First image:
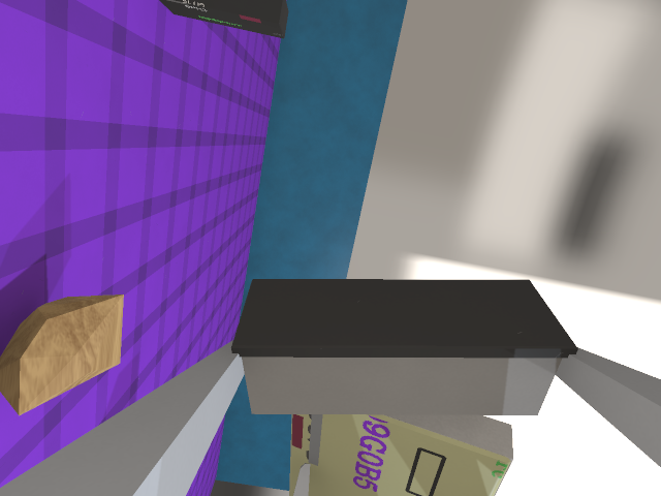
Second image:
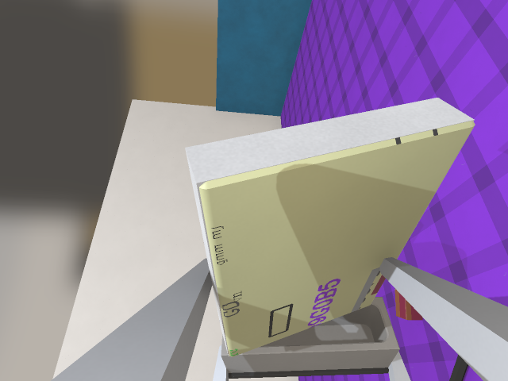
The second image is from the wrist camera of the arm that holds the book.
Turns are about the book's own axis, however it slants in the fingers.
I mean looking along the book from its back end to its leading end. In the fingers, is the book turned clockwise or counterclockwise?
counterclockwise
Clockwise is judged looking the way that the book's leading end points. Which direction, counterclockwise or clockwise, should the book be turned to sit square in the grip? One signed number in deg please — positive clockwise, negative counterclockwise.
19
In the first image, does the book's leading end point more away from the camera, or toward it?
toward
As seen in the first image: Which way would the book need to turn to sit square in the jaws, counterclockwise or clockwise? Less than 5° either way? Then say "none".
counterclockwise
